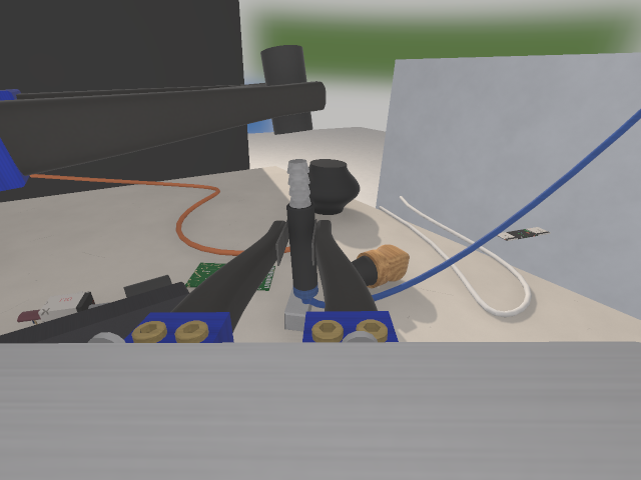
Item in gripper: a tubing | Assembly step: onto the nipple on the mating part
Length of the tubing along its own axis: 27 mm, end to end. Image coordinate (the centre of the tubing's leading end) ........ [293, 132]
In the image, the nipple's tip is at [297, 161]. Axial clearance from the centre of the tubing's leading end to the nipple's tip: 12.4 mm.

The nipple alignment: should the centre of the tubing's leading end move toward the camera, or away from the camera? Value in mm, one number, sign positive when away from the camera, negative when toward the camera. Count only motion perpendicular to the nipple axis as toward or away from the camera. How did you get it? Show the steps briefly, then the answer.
Leading end at [293, 132], nipple at [297, 161]
Gap along the axis ≈ 12.4 mm
Pushed straight on, it lands at [295, 164]
Its miss has a component of 3.3 px toward the camera
Scale that way ≈ 0.57 px/mm
Offset = 3.3 / 0.57 = 5.8 mm
Answer: +5.8

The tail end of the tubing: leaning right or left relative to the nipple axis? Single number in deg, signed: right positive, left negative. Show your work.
Leading end at [293, 132]
20 mm back along its center line: [285, 73]
If it were straight, that would be at [289, 72]
The difference has a component of 4.8 px left
At about 2.8 px/mm, that's 4.8 / 2.8 = 1.7 mm
Its tail end leans asin(1.7 / 20) = 5° that way, so its leading end points right
Answer: -5

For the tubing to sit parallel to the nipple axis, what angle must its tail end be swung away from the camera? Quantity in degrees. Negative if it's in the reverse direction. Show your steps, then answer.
If it were straight, the tubing would be seen about 82° from end-on
It's seen about 89° from end-on
Its tail end leans 89 - 82 = 7° away from the camera, so its leading end points toward the camera
Answer: -7
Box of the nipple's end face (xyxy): [288, 159, 306, 163]
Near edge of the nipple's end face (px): [297, 163]
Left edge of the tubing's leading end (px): [274, 134]
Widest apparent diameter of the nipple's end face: 18 px
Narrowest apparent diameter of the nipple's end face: 4 px
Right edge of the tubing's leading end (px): [313, 129]
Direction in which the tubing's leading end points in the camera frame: [0.13, 0.92, 0.36]
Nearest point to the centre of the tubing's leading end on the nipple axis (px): [295, 130]
